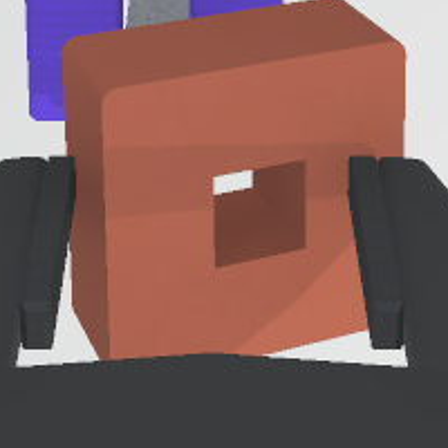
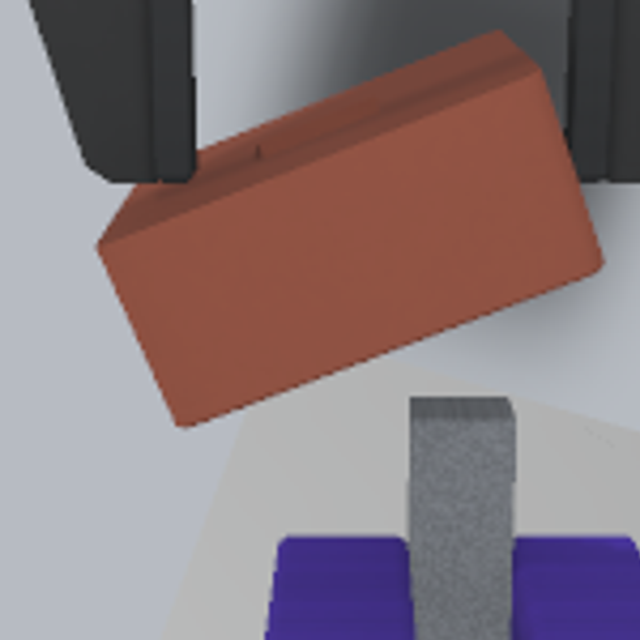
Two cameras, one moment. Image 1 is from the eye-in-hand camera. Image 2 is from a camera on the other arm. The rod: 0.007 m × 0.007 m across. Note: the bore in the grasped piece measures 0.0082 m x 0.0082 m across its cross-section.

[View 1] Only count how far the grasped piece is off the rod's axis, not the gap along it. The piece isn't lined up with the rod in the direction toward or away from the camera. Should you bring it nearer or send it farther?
Farther
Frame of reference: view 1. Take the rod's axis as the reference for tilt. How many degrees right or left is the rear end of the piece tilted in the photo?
21° right.
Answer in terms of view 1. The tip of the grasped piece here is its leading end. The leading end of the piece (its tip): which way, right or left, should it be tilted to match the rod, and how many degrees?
Right, 21°
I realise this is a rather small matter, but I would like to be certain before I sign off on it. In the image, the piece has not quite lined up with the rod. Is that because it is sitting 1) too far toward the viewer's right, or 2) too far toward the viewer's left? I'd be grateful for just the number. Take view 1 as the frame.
1
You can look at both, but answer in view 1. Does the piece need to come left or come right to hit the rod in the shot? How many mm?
Left, 5.4 mm
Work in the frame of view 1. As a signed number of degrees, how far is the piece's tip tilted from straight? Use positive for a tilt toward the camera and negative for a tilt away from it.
-5°
